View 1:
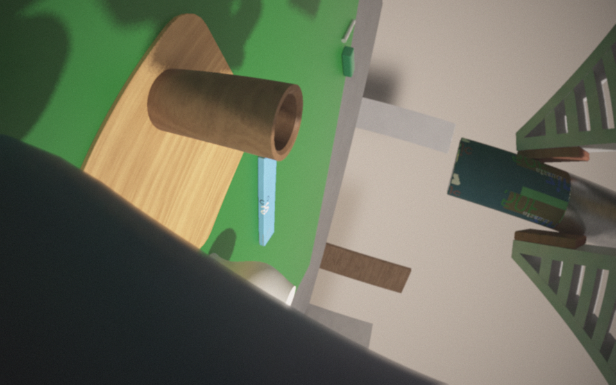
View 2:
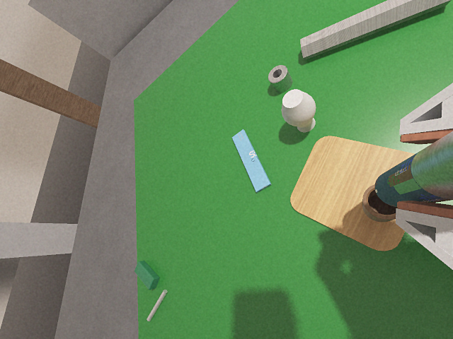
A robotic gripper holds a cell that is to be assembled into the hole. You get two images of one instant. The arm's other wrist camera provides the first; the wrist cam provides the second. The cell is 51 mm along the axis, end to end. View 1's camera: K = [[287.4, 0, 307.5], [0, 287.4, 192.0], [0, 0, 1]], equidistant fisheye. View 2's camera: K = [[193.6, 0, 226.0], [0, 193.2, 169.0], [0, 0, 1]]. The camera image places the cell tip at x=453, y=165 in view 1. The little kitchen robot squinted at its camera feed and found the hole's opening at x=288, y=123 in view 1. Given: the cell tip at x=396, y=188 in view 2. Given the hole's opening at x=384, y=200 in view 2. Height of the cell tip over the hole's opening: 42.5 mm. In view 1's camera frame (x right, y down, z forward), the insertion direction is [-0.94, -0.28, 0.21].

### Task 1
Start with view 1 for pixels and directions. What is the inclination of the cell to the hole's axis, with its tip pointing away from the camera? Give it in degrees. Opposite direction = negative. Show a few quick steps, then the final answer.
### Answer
Tip at x=453, y=165
30 mm back along its center line: x=562, y=201
If it were straight, that would be at x=550, y=200
The difference has a component of 14.2 px closer to the camera
At about 2.07 px/mm, that's 14.2 / 2.07 = 6.9 mm
Its back end leans asin(6.9 / 30) = 13° that way, so its tip points farther from the camera
=> 13
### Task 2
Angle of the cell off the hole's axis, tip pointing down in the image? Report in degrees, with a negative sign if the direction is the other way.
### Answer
1
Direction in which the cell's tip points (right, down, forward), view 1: [-0.86, -0.28, 0.43]
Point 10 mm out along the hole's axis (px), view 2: x=386, y=198
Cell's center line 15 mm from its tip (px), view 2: x=417, y=181
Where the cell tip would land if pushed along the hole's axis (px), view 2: x=386, y=201
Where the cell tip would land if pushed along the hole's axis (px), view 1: x=288, y=120
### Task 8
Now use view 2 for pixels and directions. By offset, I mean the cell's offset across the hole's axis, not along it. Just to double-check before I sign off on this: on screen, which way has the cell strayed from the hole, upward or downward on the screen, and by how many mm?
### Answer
Downward, 0.6 mm
